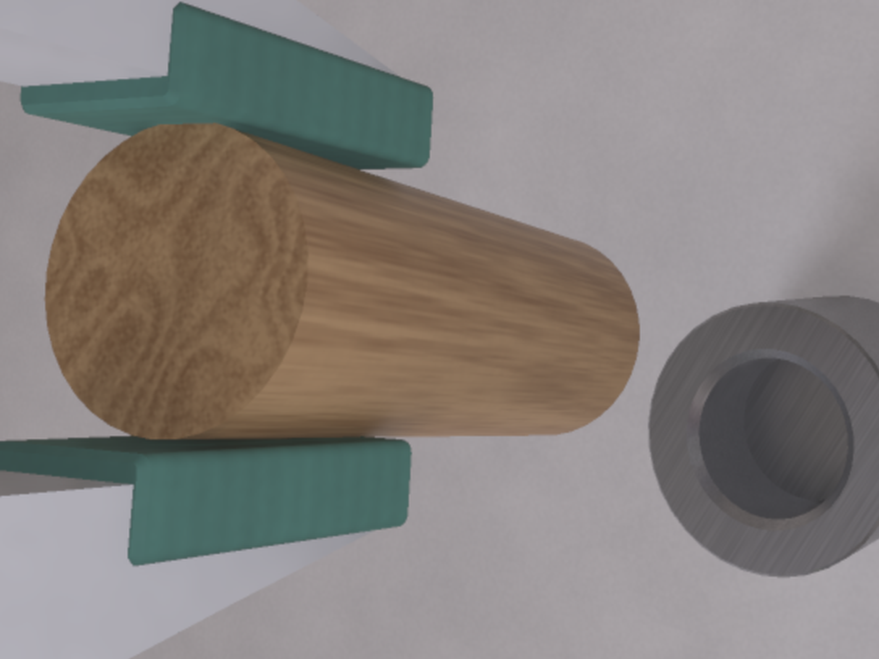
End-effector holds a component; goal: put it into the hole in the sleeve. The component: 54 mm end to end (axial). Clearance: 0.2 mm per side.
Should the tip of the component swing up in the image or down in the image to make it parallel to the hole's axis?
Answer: Up
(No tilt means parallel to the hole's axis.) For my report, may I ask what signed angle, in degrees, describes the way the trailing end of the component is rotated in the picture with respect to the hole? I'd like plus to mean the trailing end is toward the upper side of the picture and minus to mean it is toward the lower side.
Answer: +5.3°
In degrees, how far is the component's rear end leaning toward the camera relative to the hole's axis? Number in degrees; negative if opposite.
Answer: 8.6
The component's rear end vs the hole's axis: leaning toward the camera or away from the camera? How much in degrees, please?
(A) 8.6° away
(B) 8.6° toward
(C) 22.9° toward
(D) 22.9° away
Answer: B
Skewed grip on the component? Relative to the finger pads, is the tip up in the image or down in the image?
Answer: Down
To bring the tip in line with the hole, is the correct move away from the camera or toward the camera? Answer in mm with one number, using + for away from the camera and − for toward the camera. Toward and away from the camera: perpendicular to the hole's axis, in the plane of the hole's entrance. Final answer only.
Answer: -2.6
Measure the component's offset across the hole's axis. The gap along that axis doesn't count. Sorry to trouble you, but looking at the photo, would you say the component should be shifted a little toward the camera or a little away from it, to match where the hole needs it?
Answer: toward
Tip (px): [546, 334]
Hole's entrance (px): [767, 439]
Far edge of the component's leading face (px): [459, 353]
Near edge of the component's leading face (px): [638, 315]
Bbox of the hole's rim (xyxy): [695, 358, 844, 520]
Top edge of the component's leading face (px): [531, 239]
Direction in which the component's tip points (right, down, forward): [0.34, 0.15, 0.93]
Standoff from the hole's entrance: 40.5 mm
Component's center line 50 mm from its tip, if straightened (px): [131, 378]
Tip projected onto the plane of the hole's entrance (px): [721, 316]
